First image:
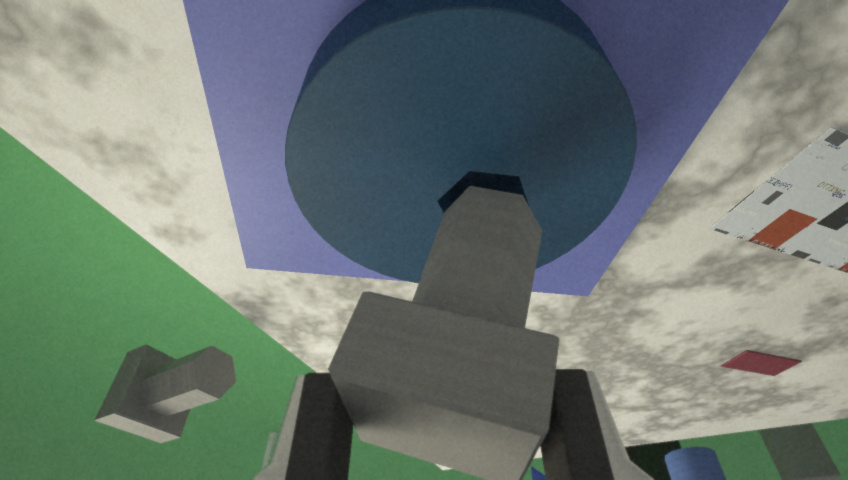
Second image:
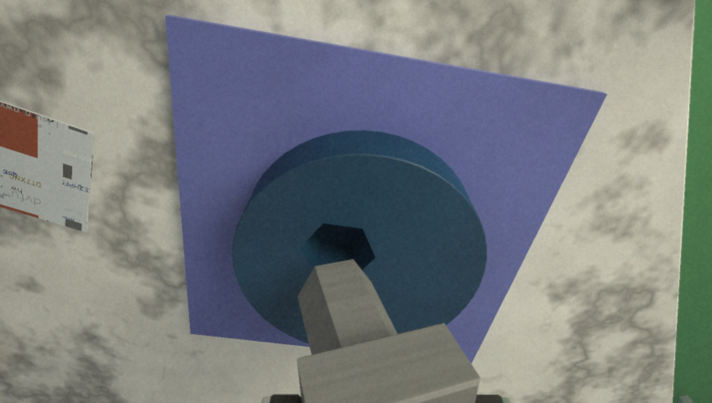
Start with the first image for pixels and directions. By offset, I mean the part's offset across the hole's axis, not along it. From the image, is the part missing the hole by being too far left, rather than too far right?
No

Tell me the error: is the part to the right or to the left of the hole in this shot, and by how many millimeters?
To the right, 1.8 millimeters

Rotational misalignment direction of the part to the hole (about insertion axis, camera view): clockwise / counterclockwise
counterclockwise

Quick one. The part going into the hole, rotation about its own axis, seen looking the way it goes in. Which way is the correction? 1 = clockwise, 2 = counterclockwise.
1

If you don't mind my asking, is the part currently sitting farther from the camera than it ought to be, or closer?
closer

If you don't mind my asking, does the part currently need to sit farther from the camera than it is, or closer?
farther

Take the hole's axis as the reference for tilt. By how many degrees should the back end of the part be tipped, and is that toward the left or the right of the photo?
17°, toward the right.

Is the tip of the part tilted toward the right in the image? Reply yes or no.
yes
